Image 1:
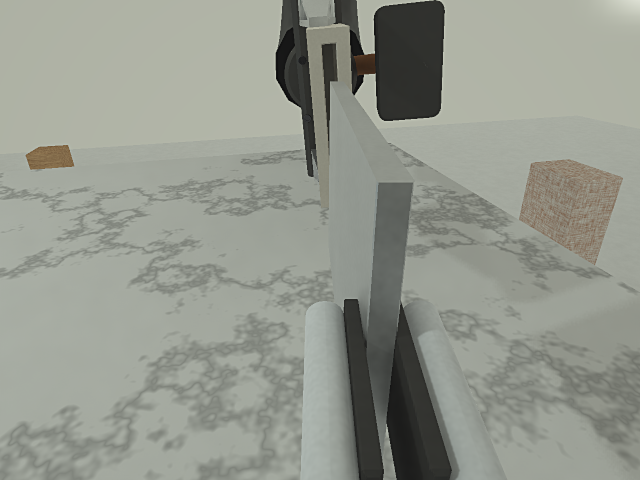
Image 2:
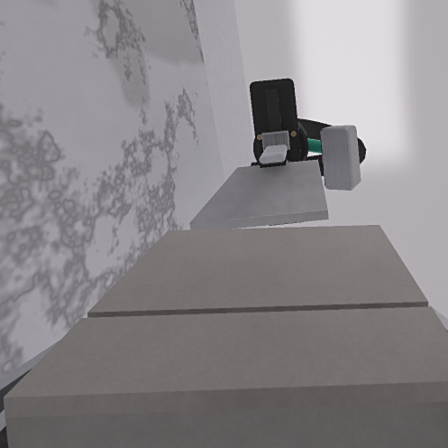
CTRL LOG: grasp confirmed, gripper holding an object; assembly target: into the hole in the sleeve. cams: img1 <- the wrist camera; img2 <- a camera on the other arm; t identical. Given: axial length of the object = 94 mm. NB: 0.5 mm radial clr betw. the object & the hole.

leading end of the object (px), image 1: (335, 170)
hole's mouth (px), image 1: (333, 126)
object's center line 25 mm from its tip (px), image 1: (340, 196)
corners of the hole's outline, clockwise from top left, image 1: (321, 44), (335, 43), (344, 195), (332, 196)
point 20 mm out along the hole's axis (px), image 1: (336, 139)
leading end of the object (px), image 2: (259, 221)
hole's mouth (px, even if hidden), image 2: (275, 250)
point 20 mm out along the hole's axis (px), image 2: (278, 225)
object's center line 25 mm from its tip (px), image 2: (266, 200)
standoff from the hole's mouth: 27.5 mm
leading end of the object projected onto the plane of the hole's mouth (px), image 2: (248, 254)
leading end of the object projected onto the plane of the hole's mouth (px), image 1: (332, 148)
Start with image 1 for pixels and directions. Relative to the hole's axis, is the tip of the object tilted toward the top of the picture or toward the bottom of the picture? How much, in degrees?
1° down
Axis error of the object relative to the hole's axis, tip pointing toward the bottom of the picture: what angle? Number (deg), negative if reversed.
+1
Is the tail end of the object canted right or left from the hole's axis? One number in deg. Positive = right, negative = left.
+1
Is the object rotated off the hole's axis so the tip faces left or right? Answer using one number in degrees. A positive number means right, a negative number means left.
-1
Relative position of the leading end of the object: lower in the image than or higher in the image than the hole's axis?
lower
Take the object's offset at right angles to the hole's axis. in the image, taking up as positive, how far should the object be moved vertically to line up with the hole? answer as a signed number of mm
+9.0 mm
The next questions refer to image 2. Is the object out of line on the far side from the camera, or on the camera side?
On the far side from the camera, 3.4 mm.
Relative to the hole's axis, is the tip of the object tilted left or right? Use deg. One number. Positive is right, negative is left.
-1
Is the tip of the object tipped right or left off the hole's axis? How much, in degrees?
1° left
